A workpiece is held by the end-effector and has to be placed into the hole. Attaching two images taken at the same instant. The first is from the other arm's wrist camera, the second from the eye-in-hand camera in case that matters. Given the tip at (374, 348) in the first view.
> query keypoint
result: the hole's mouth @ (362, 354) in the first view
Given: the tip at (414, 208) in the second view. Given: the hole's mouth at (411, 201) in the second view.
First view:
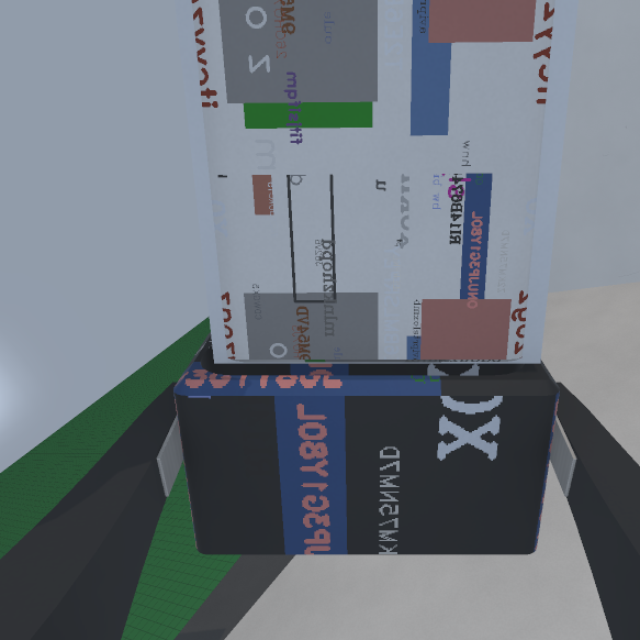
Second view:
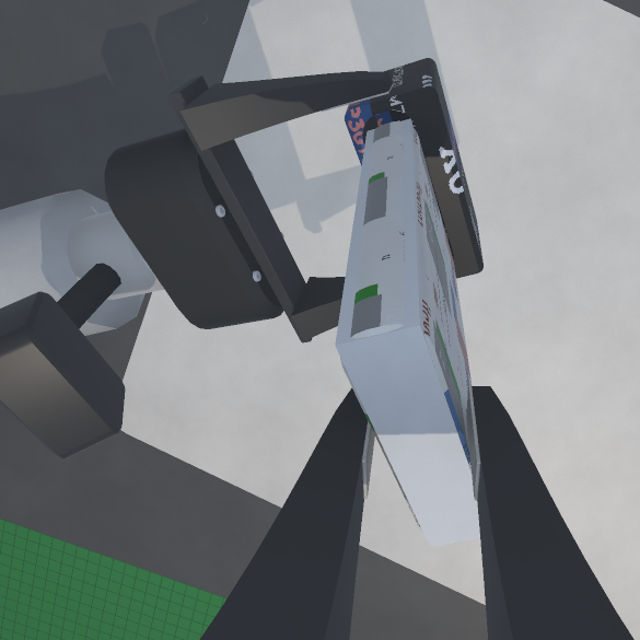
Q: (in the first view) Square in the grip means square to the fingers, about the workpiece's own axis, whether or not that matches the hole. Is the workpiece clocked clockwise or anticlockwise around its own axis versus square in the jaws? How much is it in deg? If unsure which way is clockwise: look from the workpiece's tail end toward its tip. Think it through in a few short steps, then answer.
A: Across its tip, its midline runs from (221, 348) to (528, 348)
Square in the fingers, that would run from (237, 333) to (533, 365)
So it's rolled about 16° anticlockwise
Final answer: anticlockwise, 16°
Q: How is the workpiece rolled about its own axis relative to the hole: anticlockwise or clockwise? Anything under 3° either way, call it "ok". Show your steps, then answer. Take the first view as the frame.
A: Across its tip, its midline runs from (221, 348) to (528, 348)
Matched to the hole, that would run from (221, 349) to (527, 347)
So it's rolled about 1° clockwise
Final answer: ok
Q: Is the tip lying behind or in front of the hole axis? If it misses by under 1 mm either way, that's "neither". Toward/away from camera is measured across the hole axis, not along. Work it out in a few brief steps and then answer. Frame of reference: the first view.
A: The first view: tip at (374, 348), hole at (362, 354)
The second view: tip at (414, 208), hole at (411, 201)
Let g be the gap along the axis, d the offset away from the first view's camera, and s the offset to the right in the first view
s ≈ 2.7 mm
In the first view it looks 1.5 mm out along the axis: 0.91 g + 0.42 d = 1.5
In the second view it looks 1.5 mm across the axis (right is positive): 0.94 d + 0.33 s = 1.5
Solving: g = 1.3 mm, d = 0.6 mm
Final answer: neither
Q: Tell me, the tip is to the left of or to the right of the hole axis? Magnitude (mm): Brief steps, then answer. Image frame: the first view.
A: Tip at (374, 348), hole at (362, 354)
Gap along the axis ≈ 1.4 mm
Pushed straight in, it lands at (374, 353)
Its miss has a component of 11.7 px to the right
Scale that way ≈ 4.27 px/mm
Offset = 11.7 / 4.27 = 2.7 mm
Final answer: right, 2.7 mm
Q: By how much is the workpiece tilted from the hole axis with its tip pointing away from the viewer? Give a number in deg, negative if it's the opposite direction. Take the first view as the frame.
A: -2
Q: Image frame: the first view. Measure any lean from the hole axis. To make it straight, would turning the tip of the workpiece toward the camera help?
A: No
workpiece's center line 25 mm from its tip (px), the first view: (373, 242)
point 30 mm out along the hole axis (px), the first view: (362, 227)
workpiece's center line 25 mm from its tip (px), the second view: (415, 237)
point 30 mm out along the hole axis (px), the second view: (409, 237)
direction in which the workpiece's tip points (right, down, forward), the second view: [-0.03, -0.60, 0.80]
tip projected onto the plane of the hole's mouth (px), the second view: (414, 207)
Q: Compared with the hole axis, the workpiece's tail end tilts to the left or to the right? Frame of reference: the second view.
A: right
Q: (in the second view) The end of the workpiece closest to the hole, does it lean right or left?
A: It leans left.
